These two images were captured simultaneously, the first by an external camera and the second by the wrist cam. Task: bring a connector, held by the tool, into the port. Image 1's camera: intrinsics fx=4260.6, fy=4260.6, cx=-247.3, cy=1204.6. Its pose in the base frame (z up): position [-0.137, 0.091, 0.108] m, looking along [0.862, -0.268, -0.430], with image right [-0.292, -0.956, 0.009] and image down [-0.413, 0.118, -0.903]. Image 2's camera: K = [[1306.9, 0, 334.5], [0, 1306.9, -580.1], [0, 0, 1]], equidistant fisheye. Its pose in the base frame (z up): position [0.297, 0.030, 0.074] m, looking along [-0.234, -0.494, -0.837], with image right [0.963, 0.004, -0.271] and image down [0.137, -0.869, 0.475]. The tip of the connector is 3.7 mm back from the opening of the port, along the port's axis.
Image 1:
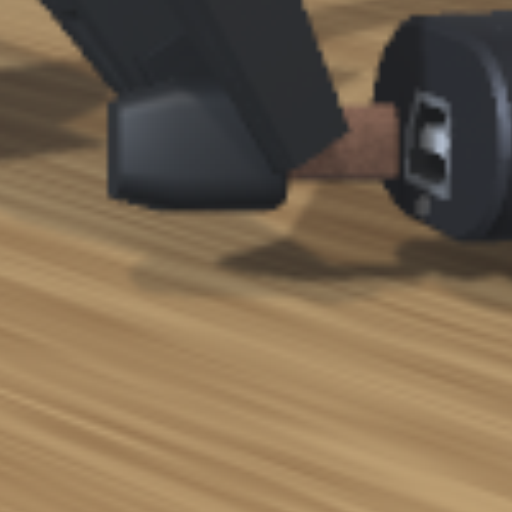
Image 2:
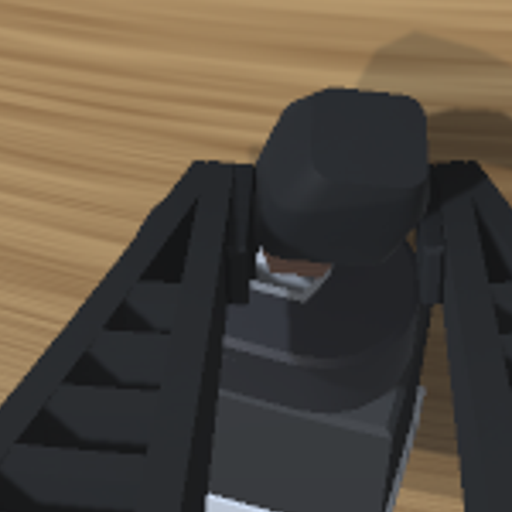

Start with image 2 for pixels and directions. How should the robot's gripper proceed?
Swing the connector's rear end 14° left and 4° away from the camera, pivoting on its tip. Roll it 16° clockwise, as seen from its rear end. Shift the connector 0.12 cm left. Then slide it straight in.

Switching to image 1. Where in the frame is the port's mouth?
(429, 142)

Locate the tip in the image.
(391, 143)

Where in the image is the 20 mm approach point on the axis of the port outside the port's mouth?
(254, 152)

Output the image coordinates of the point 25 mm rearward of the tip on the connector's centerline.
(155, 147)

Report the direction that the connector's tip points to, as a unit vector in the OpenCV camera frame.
[1.00, -0.03, 0.04]

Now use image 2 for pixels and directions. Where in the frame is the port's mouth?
(285, 257)

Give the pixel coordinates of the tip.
(296, 246)

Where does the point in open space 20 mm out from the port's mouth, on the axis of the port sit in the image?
(280, 179)

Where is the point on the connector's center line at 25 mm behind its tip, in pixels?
(357, 156)

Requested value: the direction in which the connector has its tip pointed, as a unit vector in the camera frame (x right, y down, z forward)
[-0.25, 0.82, 0.52]

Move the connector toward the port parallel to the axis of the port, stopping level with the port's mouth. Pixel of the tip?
(297, 259)

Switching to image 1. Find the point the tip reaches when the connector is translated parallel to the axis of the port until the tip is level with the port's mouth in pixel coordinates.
(424, 141)

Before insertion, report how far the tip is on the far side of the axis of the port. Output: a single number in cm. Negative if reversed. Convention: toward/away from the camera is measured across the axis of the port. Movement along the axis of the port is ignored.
0.13

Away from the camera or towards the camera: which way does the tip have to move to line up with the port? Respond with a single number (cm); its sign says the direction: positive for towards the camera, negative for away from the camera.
0.13
